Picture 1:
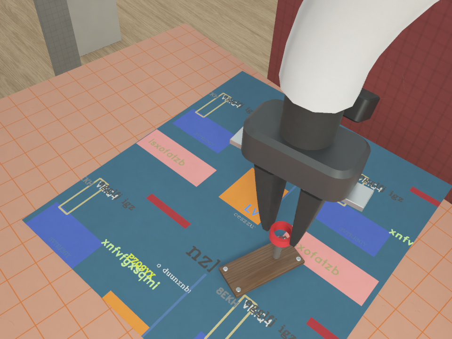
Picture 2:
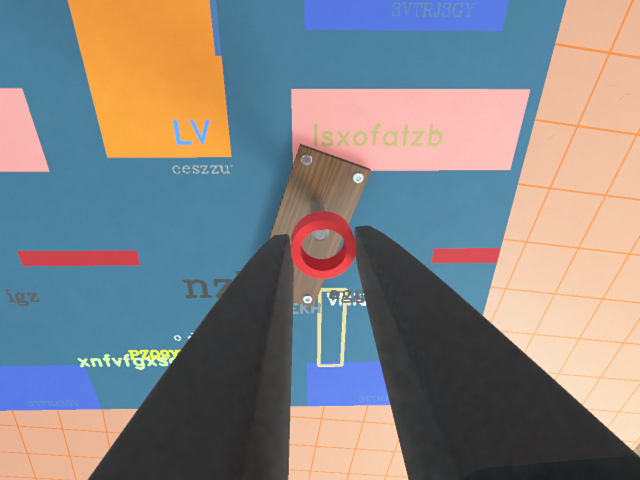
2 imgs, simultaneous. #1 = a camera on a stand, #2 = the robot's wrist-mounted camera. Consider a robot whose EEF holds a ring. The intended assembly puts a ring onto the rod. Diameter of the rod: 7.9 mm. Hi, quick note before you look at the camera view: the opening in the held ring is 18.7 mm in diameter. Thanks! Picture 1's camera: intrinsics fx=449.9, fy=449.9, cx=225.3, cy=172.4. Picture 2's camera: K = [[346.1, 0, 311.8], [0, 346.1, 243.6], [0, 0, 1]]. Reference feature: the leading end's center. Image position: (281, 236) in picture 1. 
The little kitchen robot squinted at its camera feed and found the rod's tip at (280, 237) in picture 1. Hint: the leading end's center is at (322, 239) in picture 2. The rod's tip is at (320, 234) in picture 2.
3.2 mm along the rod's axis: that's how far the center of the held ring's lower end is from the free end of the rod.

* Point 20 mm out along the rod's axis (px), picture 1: (283, 227)
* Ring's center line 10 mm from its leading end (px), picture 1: (282, 231)
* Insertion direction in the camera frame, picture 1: [-0.05, 0.66, 0.75]
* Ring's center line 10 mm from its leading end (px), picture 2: (323, 250)
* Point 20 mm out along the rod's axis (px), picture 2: (322, 256)
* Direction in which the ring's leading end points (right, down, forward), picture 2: [-0.03, -0.43, 0.90]
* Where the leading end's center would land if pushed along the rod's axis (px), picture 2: (321, 236)
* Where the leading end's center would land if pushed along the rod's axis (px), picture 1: (280, 238)
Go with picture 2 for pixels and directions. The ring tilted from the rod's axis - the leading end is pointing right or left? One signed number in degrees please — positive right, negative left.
-0.7
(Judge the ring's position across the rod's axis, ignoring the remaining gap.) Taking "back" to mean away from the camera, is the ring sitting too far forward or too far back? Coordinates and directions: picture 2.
too far back
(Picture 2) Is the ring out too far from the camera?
Yes
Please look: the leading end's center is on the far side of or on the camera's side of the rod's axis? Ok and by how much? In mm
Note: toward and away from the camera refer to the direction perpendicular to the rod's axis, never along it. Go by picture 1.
Camera's side, 1.1 mm
